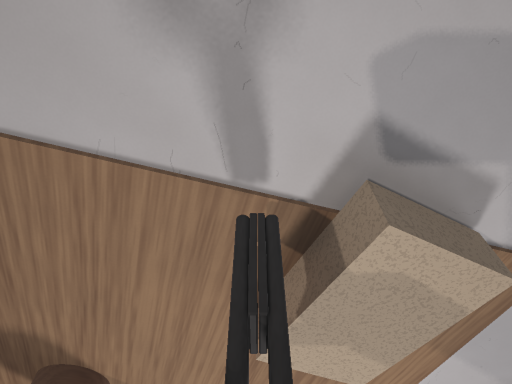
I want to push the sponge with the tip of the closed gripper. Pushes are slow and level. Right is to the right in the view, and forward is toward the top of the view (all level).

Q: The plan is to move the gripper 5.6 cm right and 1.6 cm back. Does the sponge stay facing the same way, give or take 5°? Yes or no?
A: No

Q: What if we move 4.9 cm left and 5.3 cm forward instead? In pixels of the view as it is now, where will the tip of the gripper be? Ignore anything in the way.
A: (76, 89)
